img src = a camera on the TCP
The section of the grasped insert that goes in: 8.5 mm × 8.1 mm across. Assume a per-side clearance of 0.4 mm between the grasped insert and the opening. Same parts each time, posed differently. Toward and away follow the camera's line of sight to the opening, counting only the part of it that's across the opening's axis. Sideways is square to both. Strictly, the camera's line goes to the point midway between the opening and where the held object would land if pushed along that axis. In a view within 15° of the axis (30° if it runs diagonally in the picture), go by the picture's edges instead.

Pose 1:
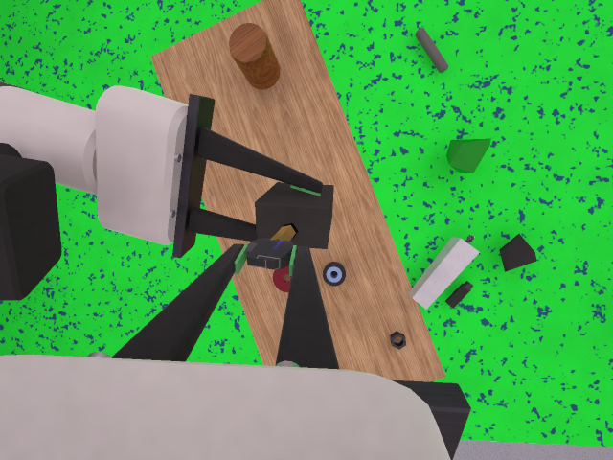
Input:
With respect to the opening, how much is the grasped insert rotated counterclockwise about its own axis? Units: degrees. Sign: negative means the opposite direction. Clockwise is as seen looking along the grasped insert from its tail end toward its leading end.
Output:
0

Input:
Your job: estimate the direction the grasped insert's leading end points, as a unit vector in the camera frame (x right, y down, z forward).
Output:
[0.25, -0.36, 0.90]

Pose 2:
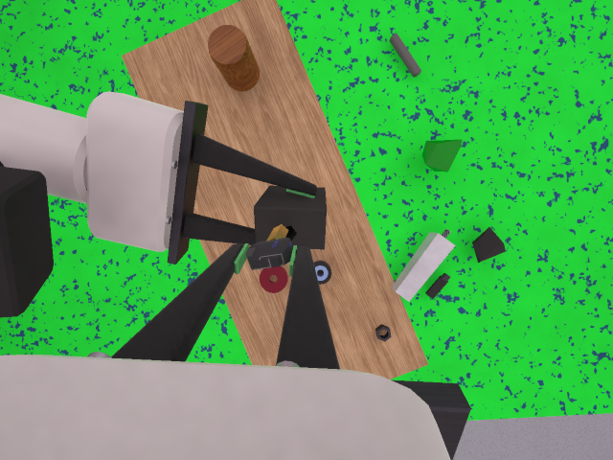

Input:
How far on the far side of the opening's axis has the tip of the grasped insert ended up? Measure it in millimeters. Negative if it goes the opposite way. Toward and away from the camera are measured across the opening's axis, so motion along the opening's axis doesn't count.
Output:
-2.3

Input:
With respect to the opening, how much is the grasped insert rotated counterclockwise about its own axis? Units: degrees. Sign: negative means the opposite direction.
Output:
13

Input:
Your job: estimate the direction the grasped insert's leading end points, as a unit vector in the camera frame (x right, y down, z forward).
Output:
[0.09, -0.37, 0.92]

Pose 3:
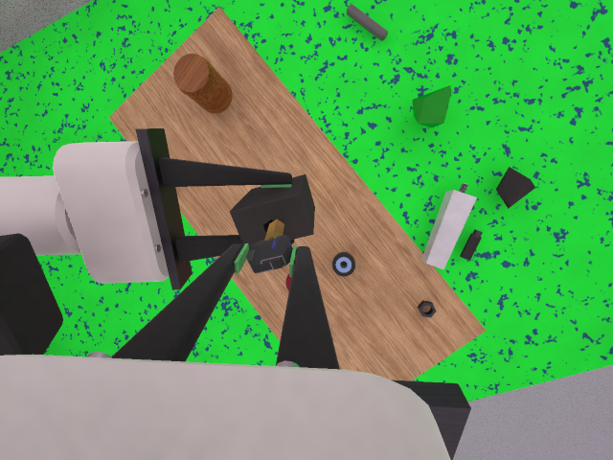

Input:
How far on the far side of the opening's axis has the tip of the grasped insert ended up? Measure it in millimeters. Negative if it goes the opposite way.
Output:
-2.9

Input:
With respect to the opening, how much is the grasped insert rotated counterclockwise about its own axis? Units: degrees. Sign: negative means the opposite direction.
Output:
0

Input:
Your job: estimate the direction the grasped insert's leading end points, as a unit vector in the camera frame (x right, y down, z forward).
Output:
[0.01, -0.49, 0.87]

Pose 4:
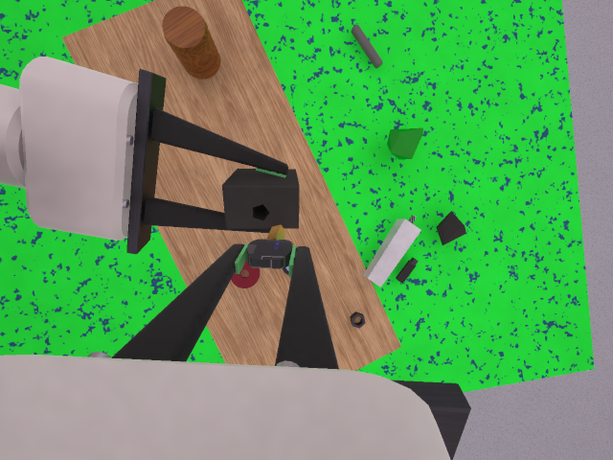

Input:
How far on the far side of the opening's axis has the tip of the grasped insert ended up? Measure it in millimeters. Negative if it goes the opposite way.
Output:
8.0

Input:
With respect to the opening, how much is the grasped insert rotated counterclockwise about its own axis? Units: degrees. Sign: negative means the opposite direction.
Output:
0

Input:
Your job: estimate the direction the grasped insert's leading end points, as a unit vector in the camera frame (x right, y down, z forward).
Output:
[0.03, -0.37, 0.93]

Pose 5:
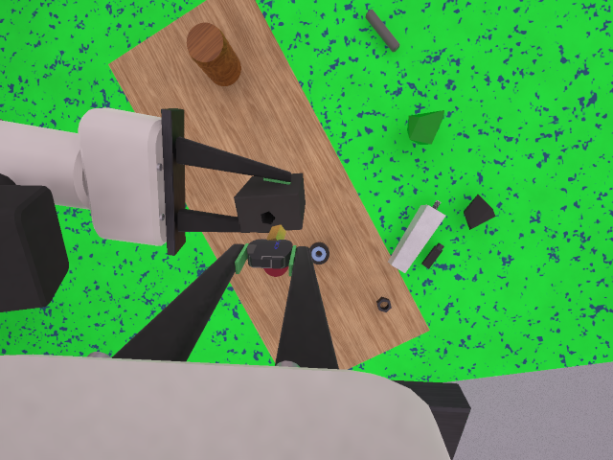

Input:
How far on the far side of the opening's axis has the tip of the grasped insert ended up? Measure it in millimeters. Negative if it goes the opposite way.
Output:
-6.8

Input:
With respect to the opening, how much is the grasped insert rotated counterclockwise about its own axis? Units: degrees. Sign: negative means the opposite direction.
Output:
-6

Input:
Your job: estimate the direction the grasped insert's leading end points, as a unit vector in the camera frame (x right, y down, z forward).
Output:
[0.03, -0.37, 0.93]

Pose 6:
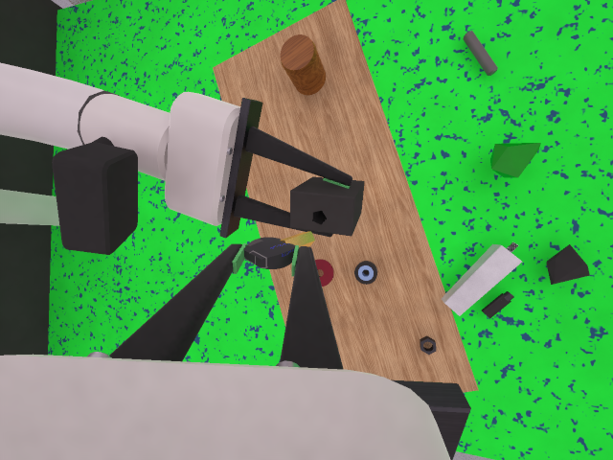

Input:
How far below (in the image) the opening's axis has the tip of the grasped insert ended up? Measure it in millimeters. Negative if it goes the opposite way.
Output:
2.3

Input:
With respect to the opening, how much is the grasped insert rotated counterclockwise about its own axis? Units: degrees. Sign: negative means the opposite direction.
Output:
0

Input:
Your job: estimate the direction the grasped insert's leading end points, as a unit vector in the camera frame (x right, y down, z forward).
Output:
[0.68, -0.23, 0.70]

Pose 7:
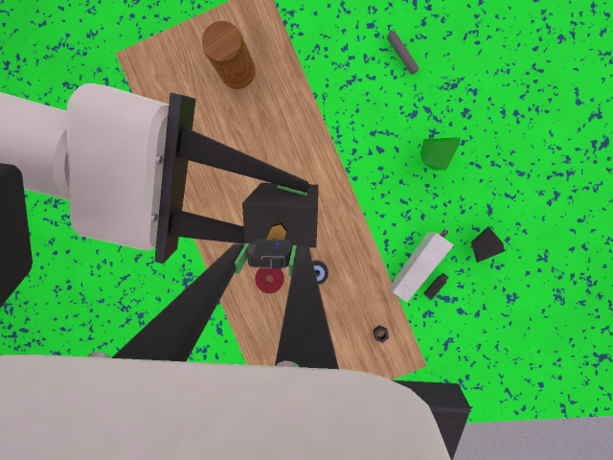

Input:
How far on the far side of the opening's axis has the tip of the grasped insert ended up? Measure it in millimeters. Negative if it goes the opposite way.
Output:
0.0

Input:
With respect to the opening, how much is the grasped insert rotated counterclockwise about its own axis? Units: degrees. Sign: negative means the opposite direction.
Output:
0

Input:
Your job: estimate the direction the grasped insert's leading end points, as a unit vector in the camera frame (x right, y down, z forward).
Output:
[0.03, -0.37, 0.93]

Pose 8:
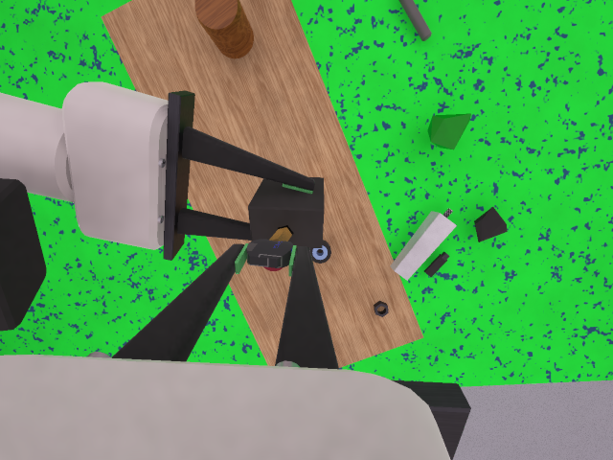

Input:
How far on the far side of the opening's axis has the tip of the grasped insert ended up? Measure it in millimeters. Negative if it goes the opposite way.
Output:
0.0

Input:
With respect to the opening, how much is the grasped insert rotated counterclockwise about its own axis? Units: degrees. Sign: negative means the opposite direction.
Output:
0

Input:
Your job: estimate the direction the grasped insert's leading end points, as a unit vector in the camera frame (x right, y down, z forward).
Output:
[0.16, -0.31, 0.94]
